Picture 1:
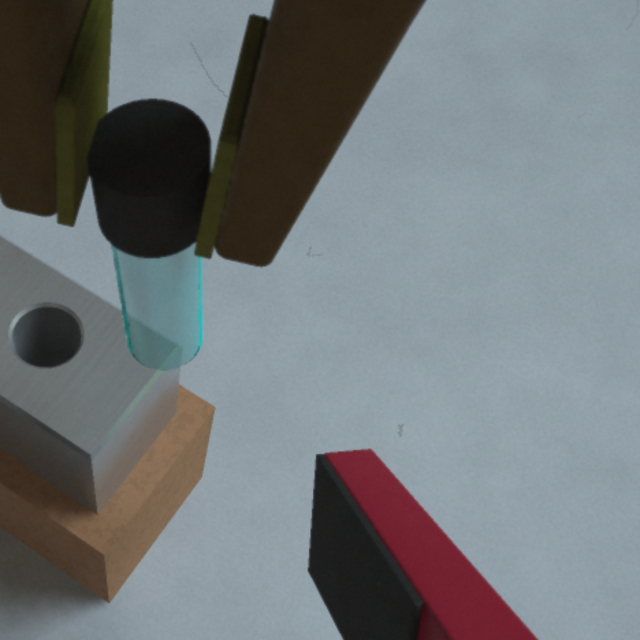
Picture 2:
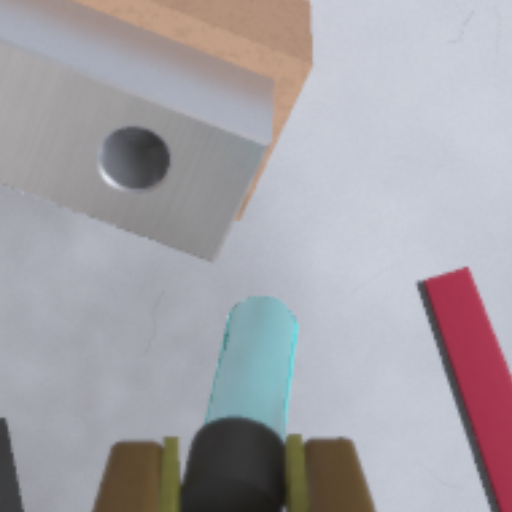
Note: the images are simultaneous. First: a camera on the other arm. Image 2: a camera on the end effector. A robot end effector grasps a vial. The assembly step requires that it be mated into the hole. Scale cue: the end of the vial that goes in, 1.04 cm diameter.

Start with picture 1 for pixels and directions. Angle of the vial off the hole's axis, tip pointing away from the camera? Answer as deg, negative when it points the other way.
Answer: -1.4
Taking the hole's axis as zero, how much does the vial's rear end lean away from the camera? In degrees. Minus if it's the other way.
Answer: 1.4
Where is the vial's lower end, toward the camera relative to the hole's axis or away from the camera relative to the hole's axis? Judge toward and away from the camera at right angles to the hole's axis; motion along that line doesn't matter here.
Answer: Toward
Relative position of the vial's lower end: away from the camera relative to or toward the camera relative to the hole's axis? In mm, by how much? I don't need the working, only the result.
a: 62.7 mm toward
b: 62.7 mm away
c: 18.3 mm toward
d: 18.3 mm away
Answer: c
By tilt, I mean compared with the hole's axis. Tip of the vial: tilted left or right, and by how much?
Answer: Right by 4.3°
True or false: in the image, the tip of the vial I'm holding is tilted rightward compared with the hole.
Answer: True
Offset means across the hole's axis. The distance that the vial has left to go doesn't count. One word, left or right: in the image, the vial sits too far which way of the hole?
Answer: right
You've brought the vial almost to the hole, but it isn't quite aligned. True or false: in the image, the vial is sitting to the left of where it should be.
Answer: False
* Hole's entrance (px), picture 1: (46, 335)
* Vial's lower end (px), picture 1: (165, 340)
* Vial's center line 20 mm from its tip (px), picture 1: (157, 251)
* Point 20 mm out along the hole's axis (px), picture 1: (34, 267)
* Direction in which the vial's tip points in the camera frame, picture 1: [0.08, 0.39, 0.92]
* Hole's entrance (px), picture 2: (134, 159)
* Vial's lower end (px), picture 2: (263, 322)
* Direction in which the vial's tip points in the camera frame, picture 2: [0.12, -0.39, 0.91]
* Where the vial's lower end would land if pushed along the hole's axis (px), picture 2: (267, 224)
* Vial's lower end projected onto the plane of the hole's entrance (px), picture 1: (159, 424)
